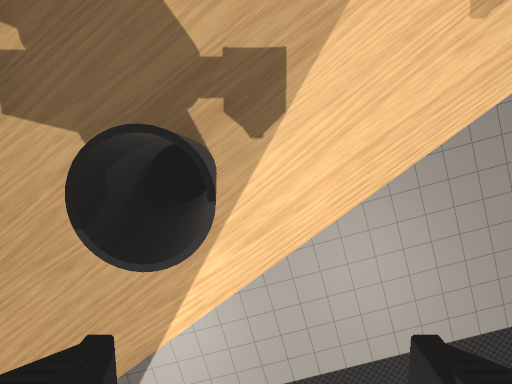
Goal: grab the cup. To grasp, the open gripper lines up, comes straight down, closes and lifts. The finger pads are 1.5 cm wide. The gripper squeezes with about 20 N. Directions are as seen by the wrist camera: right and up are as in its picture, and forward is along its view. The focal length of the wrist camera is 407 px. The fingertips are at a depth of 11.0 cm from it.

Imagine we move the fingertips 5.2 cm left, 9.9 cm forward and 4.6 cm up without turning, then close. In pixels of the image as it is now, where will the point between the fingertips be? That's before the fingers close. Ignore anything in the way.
(157, 193)

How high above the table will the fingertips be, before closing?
5.0 cm

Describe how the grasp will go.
It's held firmly, and lifts cleanly.
